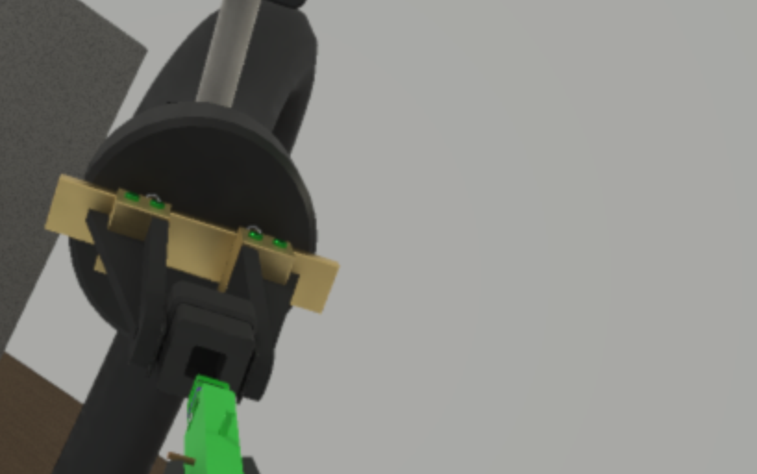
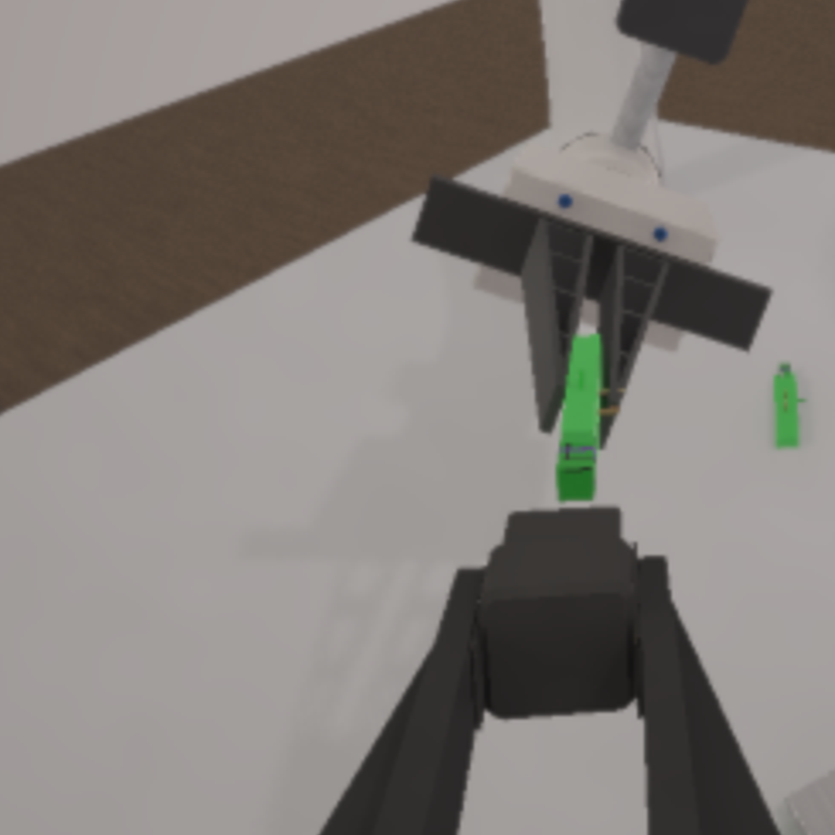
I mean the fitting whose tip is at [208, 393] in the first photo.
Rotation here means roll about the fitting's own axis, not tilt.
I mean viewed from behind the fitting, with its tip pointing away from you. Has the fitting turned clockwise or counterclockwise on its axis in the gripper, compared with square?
clockwise
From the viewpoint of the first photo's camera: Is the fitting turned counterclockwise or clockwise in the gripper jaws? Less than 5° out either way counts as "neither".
clockwise
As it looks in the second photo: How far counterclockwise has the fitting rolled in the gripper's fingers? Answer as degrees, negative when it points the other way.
21.0
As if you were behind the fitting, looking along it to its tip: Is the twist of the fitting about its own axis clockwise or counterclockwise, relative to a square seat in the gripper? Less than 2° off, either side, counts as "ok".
clockwise
